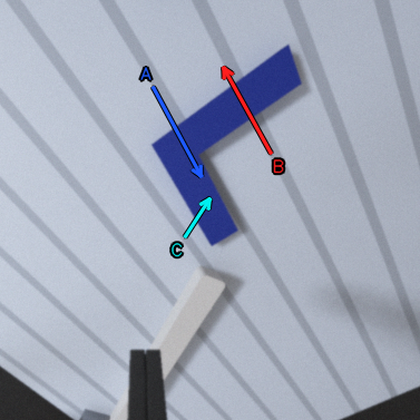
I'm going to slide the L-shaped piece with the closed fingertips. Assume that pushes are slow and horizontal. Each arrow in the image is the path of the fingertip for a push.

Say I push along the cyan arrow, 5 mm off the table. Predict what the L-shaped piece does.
It slides, and turns counterclockwise by about 15° (seen from above).

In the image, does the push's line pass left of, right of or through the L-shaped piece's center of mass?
Right of it

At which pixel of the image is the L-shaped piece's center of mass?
(214, 153)

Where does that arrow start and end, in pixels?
From (185, 236) to (209, 198)
